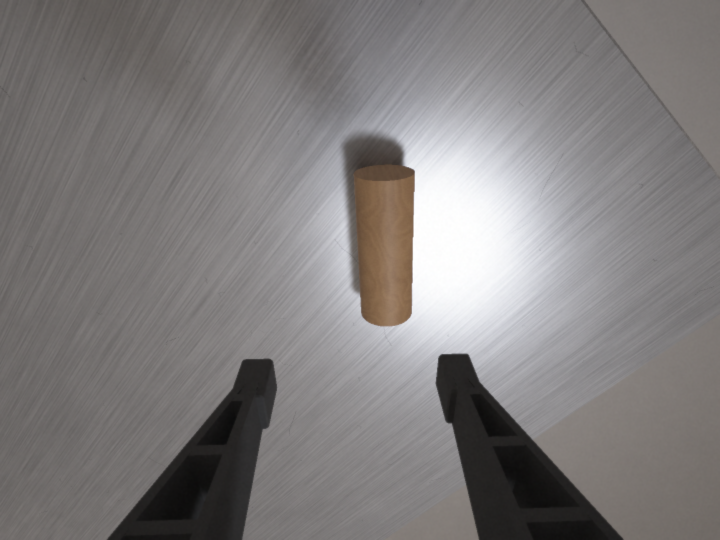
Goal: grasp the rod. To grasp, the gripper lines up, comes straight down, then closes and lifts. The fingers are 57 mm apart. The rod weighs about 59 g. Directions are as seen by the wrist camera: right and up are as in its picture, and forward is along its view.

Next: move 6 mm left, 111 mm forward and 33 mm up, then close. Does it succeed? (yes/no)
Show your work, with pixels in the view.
Open fingertips: [302, 276] and [392, 274]
Their height above the table: 29 mm
Way in: a finger hits the rod at [394, 287].
Answer: no
